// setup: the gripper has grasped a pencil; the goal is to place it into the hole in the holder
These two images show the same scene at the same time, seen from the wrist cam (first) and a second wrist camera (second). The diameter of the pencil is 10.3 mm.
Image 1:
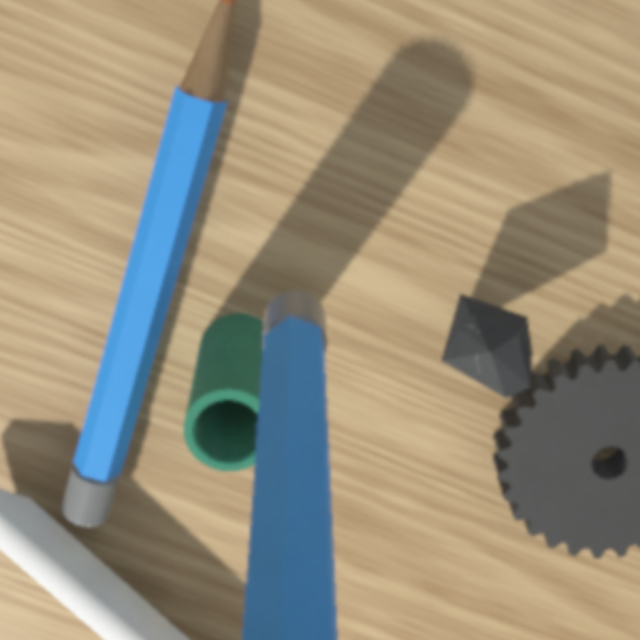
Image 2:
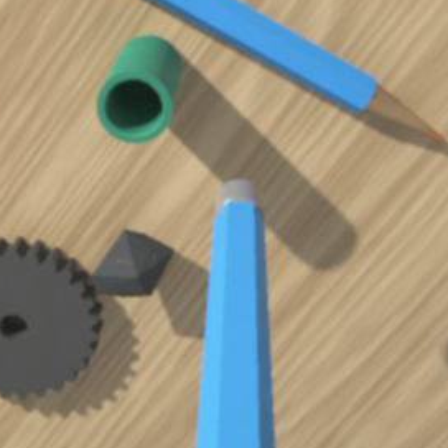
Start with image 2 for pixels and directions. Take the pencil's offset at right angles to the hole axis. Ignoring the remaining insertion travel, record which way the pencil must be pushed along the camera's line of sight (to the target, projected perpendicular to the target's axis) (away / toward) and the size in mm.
Toward, 13.4 mm
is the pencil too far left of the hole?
no
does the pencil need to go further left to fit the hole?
yes
